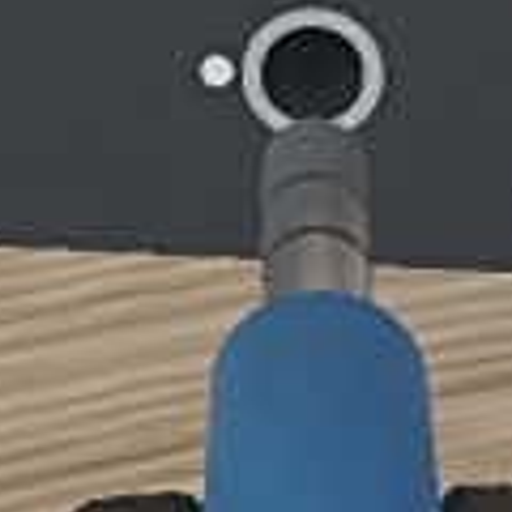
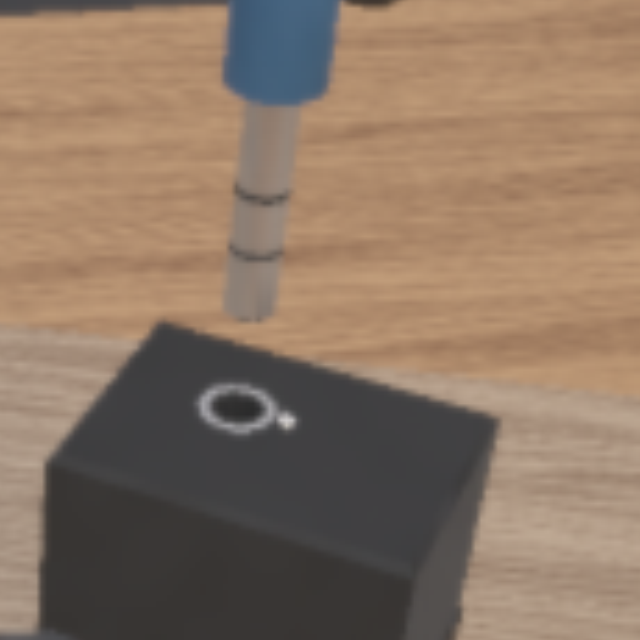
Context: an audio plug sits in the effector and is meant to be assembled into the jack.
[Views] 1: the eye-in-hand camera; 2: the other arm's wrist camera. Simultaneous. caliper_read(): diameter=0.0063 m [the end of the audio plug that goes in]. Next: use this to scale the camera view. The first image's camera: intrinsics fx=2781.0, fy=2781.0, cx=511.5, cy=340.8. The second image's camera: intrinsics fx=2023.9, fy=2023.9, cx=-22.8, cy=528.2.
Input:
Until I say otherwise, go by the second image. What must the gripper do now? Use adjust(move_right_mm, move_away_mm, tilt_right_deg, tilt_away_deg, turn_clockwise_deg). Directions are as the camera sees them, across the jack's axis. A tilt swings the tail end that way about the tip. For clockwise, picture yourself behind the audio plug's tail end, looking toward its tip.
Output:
adjust(0.0, 0.0, 0, 0, 0)
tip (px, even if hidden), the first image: [314, 158]
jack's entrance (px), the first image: [312, 74]
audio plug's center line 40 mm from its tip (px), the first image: [321, 485]
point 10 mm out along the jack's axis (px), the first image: [314, 134]
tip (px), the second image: [248, 313]
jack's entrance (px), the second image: [237, 407]
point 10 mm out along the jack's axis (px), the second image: [245, 339]
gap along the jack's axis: 13.8 mm
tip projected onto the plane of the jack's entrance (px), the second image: [237, 407]
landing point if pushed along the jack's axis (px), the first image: [312, 74]
